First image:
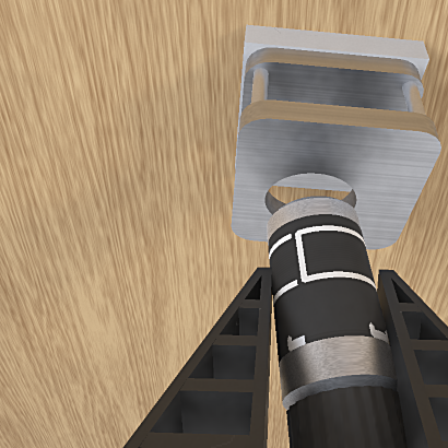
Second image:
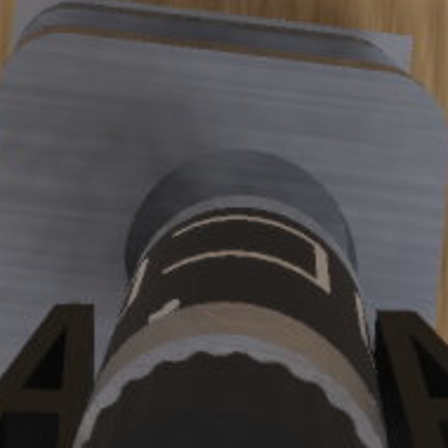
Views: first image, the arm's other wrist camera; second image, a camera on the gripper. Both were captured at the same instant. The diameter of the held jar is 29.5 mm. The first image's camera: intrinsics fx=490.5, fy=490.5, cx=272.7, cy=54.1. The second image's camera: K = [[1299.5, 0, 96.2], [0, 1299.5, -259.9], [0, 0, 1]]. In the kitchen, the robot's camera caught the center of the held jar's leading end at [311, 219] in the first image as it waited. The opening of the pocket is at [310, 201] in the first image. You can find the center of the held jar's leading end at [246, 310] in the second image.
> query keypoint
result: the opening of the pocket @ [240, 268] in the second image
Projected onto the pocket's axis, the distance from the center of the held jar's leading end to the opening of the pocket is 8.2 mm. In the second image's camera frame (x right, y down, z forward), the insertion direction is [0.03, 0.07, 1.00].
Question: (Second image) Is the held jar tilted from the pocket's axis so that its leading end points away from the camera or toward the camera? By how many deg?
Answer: Away, 2 degrees

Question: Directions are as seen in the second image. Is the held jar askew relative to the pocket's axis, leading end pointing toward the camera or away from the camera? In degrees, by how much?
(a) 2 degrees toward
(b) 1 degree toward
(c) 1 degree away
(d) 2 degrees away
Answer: d

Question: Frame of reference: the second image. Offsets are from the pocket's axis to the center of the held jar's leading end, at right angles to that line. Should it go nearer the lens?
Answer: Yes

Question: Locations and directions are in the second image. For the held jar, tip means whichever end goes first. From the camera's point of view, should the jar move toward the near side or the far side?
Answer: Toward the near side.

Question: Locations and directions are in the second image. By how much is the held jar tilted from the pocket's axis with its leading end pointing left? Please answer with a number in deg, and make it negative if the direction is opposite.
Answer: -7

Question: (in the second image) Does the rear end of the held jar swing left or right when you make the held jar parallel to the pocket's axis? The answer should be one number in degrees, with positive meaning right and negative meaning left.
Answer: 7

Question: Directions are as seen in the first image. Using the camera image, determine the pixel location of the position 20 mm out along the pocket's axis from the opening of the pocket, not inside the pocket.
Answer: [312, 257]

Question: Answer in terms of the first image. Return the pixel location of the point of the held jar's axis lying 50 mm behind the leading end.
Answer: [342, 401]

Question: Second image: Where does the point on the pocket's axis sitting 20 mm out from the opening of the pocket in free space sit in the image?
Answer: [254, 324]

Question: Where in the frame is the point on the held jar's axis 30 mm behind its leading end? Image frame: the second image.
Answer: [237, 412]

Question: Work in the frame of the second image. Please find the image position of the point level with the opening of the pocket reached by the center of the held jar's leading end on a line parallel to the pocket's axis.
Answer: [240, 287]

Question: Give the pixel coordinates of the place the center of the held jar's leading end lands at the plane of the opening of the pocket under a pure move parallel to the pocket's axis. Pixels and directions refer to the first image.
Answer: [310, 197]
